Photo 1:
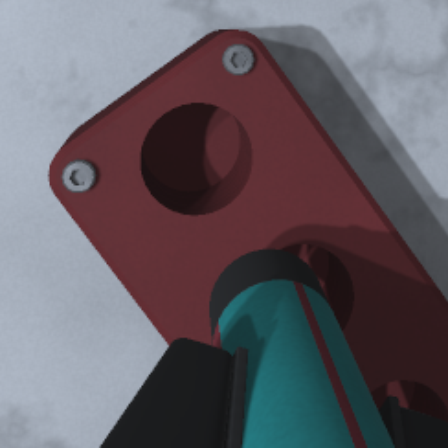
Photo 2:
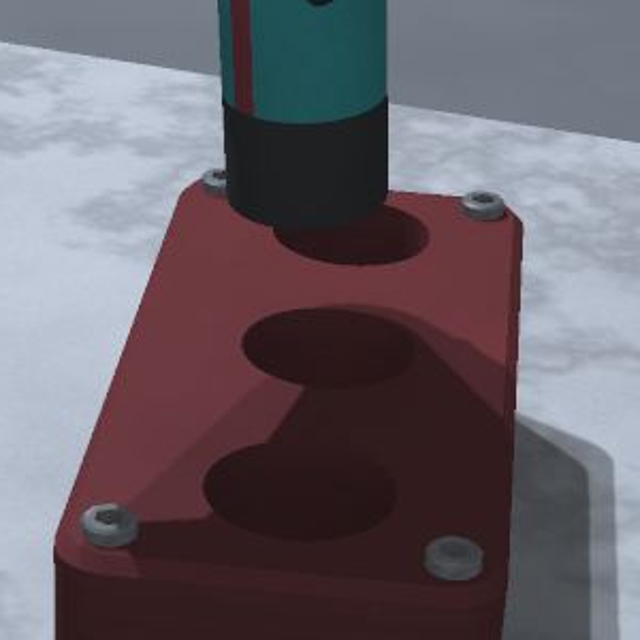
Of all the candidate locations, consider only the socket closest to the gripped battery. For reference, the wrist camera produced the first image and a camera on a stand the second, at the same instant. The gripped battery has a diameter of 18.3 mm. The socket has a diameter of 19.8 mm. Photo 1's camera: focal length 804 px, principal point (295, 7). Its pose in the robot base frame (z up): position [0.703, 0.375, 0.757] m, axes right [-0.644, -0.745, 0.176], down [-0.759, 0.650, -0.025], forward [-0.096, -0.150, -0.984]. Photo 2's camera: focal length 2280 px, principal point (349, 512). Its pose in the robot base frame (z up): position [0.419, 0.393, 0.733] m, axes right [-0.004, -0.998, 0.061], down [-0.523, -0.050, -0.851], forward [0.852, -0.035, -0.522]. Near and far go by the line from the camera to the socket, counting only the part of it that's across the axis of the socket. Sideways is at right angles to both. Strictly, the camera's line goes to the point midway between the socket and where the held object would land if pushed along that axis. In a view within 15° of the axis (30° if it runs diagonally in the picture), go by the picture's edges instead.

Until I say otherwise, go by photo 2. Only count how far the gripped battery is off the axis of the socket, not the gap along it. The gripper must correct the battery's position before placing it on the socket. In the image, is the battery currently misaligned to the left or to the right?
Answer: To the left
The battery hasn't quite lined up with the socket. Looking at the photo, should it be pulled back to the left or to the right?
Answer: It should be pulled back to the right.
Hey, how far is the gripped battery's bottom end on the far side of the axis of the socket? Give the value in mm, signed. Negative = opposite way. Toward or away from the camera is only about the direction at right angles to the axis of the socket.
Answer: 8.8
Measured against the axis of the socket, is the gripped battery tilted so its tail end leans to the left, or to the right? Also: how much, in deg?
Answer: 4.1° left
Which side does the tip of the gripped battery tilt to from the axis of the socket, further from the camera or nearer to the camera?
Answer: further
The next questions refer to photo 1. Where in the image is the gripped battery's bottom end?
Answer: (266, 303)
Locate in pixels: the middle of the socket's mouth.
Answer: (300, 299)
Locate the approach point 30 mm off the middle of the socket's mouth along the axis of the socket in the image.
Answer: (338, 369)
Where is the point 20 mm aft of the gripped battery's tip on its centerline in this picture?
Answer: (283, 365)
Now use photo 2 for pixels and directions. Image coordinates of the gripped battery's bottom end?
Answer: (307, 196)
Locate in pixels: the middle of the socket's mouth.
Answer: (328, 347)
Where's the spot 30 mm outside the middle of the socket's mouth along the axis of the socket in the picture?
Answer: (344, 96)
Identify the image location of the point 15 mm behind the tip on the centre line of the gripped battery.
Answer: (304, 72)
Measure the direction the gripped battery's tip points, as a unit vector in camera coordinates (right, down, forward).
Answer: [0.01, 0.83, 0.56]
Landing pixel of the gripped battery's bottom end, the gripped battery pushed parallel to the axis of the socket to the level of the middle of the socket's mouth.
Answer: (301, 310)
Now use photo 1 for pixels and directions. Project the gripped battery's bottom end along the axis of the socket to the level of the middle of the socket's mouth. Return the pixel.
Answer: (254, 276)
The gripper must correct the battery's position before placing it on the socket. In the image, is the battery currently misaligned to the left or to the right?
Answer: To the left
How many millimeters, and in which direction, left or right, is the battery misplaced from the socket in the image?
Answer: 5.5 mm, left
